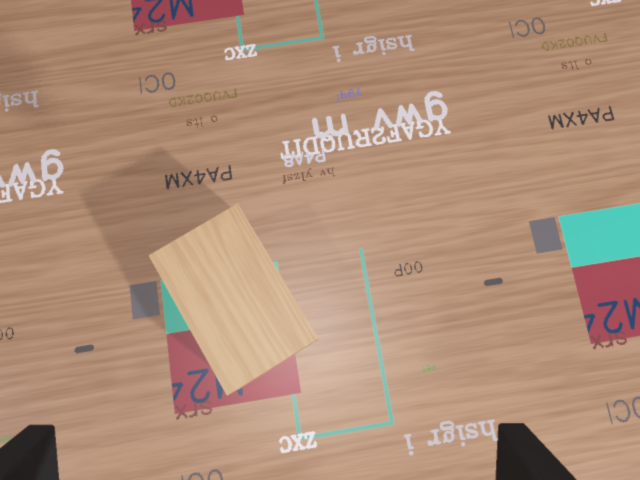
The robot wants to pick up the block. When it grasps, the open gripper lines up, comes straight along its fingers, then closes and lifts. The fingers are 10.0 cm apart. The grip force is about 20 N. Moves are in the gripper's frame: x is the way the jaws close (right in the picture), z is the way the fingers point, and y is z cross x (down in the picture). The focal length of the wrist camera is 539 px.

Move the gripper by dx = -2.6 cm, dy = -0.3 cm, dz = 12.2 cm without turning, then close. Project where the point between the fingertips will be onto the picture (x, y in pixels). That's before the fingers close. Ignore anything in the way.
(240, 308)

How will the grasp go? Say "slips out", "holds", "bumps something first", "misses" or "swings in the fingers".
holds
